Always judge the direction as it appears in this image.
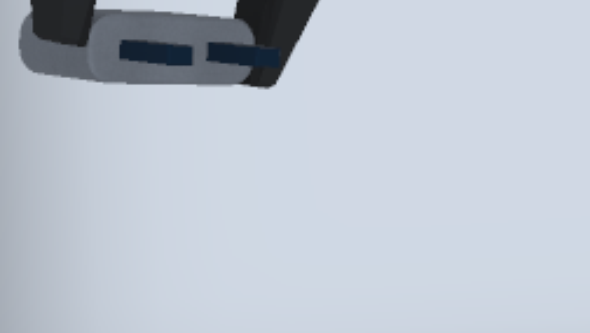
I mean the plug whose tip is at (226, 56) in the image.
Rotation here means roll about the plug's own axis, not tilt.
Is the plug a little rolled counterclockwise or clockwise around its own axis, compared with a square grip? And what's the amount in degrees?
9° counterclockwise

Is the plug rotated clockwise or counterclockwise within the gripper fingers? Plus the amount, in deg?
9° counterclockwise

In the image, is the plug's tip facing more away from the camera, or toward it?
toward
